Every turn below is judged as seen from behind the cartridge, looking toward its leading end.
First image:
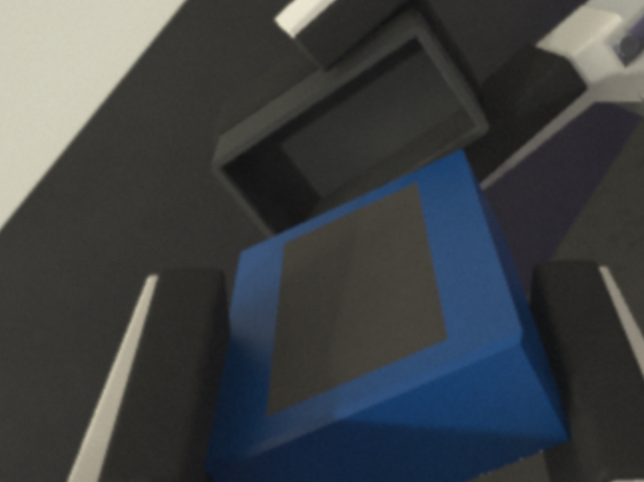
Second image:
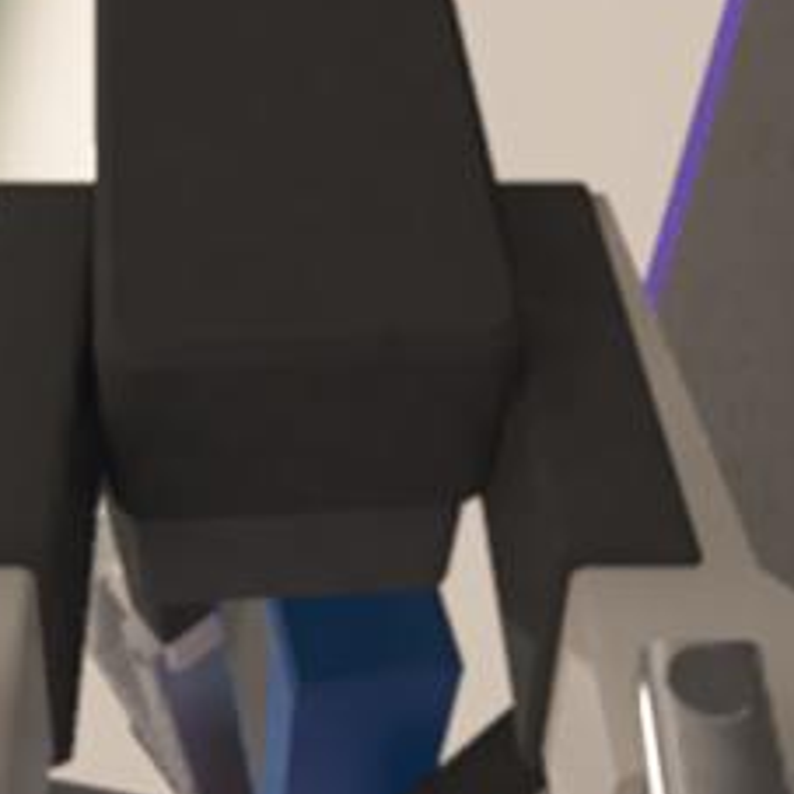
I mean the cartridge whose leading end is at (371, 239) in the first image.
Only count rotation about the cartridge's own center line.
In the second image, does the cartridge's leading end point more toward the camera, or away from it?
Toward
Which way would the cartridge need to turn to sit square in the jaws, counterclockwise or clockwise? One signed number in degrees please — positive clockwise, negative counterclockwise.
26
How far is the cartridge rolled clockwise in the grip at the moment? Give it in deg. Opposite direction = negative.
-26
